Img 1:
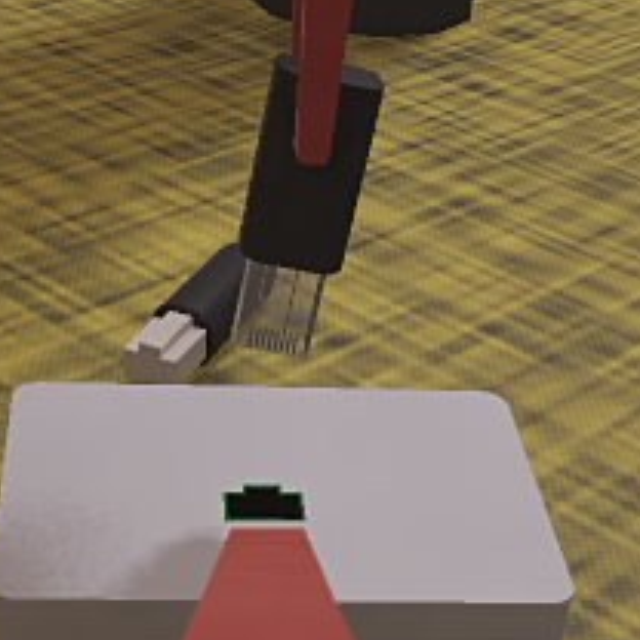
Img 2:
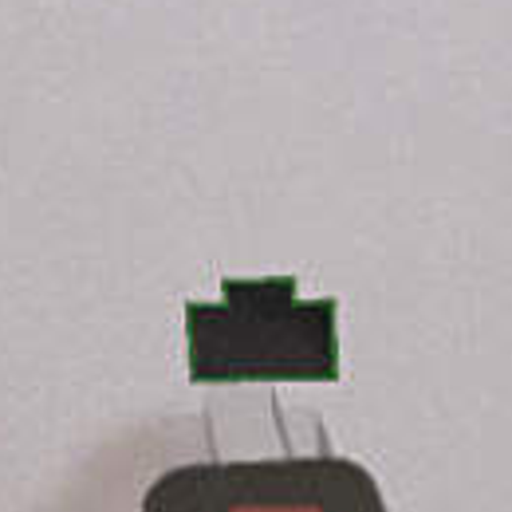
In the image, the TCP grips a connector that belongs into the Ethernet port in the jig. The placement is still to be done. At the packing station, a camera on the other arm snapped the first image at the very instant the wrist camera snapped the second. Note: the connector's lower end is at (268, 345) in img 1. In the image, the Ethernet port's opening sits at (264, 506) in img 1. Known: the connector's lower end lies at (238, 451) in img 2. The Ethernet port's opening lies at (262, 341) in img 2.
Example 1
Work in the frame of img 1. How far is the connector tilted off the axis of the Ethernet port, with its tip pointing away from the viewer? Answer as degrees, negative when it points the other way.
-7
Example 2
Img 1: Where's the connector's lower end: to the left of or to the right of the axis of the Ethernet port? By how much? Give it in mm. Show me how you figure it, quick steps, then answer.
Tip at (268, 345), Ethernet port at (264, 506)
Gap along the axis ≈ 26.8 mm
Pushed straight in, it lands at (258, 487)
Its miss has a component of 6.9 px to the left
Scale that way ≈ 6.04 px/mm
Offset = 6.9 / 6.04 = 1.1 mm
So: Left, 1.1 mm
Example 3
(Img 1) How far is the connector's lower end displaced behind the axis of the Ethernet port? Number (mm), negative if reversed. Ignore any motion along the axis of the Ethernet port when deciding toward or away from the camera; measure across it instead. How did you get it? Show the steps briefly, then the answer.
Img 1: tip at (268, 345), Ethernet port at (264, 506)
Img 2: tip at (238, 451), Ethernet port at (262, 341)
Let g be the gap along the axis, d the offset away from img 1's camera, and s the offset to the right in img 1
s ≈ -1.1 mm
In img 1 it looks 25.2 mm out along the axis: 0.82 g + 0.57 d = 25.2
In img 2 it looks 8.1 mm out along the axis: 0.48 g - 0.88 d = 8.1
Solving: g = 26.9 mm, d = 5.5 mm
So: 5.5
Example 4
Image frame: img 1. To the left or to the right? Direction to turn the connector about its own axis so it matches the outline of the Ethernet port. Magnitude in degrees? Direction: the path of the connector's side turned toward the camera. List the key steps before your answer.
Across its tip, its midline runs from (232, 339) to (304, 352)
Matched to the Ethernet port, that would run from (232, 339) to (304, 351)
So it's rolled about 2° to the left
So: Right, 2°
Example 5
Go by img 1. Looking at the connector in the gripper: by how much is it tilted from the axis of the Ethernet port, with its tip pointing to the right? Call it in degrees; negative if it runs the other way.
-8
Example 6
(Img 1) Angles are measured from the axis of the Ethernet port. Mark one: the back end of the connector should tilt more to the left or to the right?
left
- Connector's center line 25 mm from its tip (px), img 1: (303, 191)
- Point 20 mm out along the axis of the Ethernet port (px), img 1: (272, 402)
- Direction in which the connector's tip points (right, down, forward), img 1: [-0.20, 0.85, 0.48]
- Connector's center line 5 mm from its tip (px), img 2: (245, 481)
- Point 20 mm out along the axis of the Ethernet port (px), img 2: (253, 466)
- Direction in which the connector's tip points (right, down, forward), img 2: [-0.12, -0.29, 0.95]
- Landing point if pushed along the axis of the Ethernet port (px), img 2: (252, 283)
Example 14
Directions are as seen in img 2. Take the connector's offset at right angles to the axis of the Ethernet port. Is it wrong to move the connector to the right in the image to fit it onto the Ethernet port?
No
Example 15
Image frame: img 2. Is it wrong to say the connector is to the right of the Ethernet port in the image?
Yes
